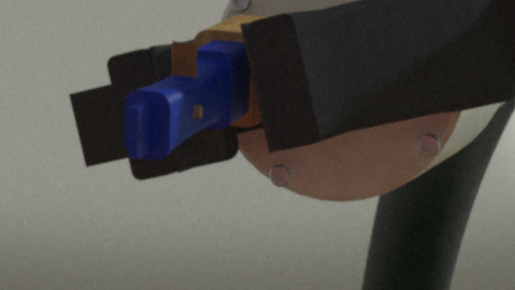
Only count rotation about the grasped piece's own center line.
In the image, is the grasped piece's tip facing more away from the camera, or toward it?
Toward
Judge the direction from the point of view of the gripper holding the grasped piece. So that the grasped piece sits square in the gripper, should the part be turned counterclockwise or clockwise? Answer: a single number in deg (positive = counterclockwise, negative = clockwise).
-18.1
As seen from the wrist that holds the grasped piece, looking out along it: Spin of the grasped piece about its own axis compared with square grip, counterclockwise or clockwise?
Counterclockwise
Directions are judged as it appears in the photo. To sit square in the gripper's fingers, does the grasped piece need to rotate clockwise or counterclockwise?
Counterclockwise
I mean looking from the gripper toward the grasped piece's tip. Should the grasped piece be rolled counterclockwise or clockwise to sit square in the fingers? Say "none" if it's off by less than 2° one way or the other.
Clockwise
